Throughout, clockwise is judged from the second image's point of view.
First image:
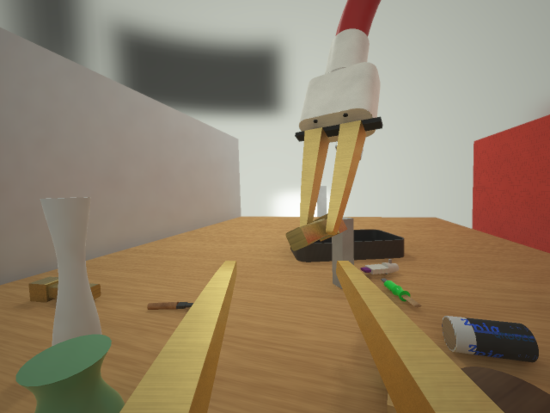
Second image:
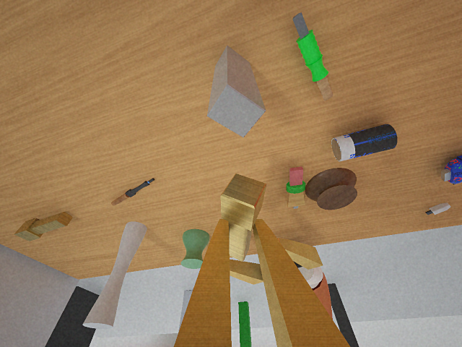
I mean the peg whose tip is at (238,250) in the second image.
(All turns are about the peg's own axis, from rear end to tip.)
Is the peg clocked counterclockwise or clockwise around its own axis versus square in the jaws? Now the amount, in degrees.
27 degrees clockwise
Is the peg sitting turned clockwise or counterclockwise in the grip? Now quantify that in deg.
27 degrees clockwise
